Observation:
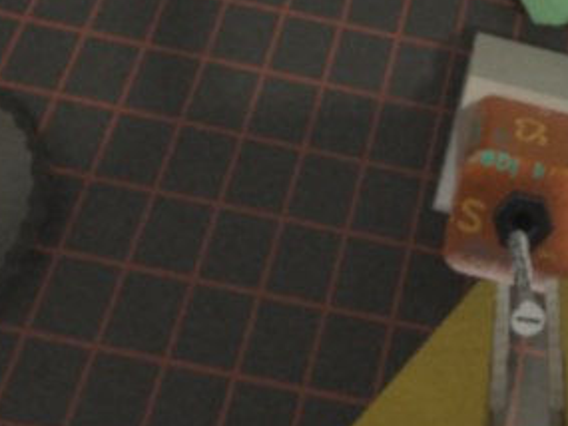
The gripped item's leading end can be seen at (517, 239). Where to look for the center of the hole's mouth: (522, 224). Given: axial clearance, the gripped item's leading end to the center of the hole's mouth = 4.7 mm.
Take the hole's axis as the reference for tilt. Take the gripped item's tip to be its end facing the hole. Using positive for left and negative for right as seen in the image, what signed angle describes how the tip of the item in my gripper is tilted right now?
6°
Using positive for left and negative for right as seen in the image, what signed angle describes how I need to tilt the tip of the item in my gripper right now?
-6°
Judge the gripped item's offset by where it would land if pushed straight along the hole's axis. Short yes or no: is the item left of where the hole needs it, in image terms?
Yes
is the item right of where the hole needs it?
no
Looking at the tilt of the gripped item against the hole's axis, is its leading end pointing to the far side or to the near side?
near side
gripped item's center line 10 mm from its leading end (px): (523, 284)
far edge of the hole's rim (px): (522, 236)
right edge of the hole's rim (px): (534, 224)
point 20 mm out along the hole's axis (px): (521, 298)
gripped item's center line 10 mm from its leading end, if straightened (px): (516, 275)
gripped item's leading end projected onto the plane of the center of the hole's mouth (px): (518, 223)
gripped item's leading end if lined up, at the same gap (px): (522, 240)
